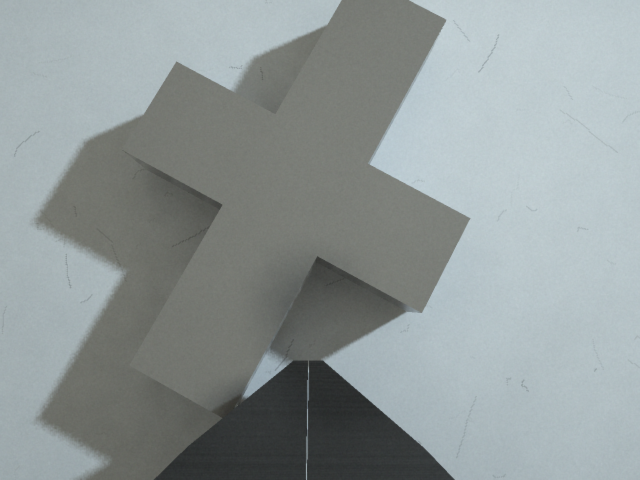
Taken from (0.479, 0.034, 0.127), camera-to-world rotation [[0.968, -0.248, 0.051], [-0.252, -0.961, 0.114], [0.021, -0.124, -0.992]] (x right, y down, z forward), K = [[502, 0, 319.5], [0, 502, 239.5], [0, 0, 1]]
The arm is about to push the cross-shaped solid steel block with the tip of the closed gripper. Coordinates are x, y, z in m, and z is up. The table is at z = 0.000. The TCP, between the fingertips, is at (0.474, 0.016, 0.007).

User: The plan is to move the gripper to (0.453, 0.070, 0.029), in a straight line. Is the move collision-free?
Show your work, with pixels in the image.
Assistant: Path of the gripper's tip: (308, 384) to (139, 163)
Height above the table: 0.007 m to 0.029 m
After 0.007 m, a finger hits the cross-shaped solid steel block at (270, 339).
Answer: No.
